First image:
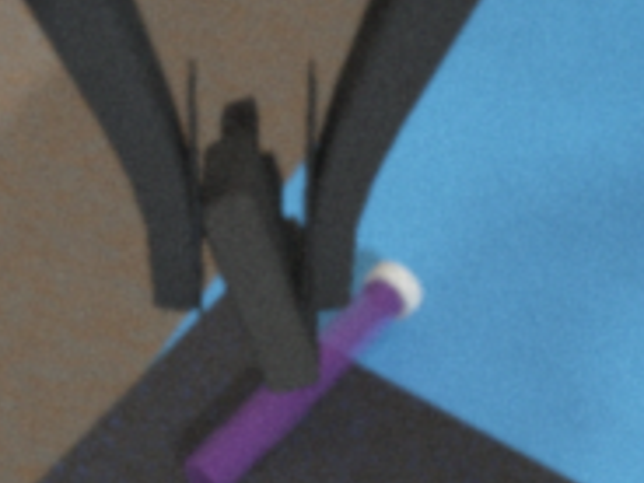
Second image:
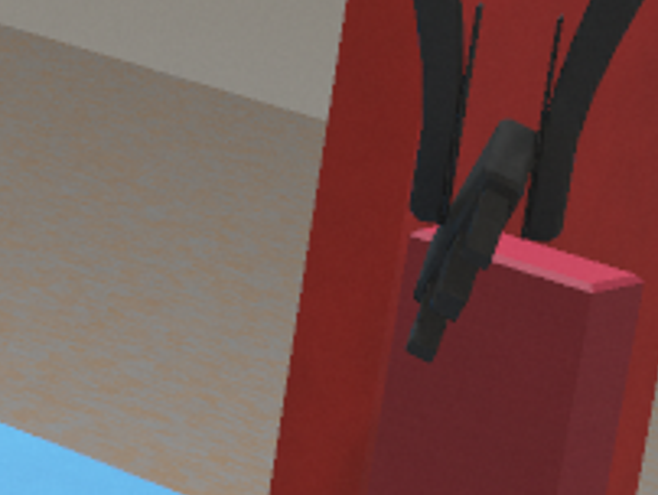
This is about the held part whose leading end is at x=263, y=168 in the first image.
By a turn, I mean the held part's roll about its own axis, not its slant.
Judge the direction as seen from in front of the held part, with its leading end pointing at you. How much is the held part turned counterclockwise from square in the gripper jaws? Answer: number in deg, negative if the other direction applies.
-19.1
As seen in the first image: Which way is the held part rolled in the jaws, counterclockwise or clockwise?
counterclockwise
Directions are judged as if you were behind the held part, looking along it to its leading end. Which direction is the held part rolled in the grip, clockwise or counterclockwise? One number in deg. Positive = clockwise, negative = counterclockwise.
-19.1
